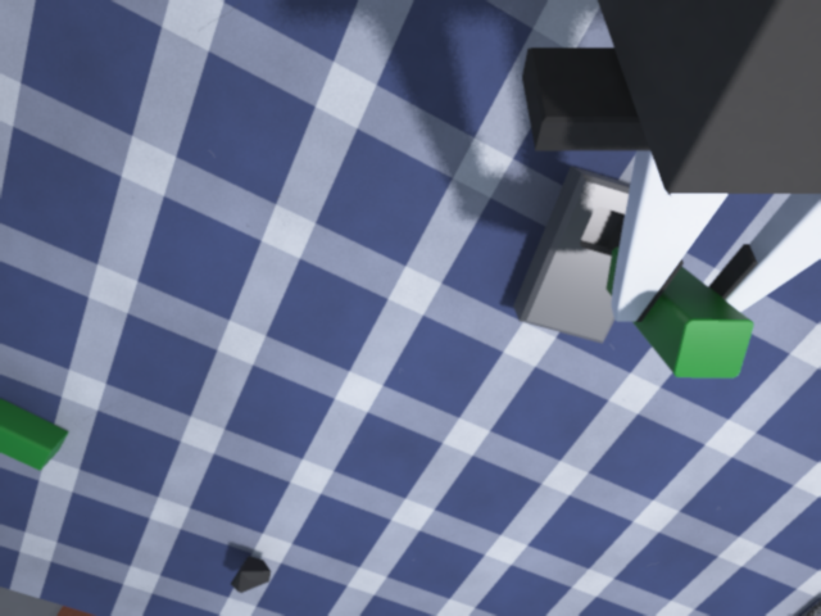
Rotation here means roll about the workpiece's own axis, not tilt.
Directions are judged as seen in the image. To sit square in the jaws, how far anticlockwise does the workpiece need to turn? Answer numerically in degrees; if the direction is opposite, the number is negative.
0
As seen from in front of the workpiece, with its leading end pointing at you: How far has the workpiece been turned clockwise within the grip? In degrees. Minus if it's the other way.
0
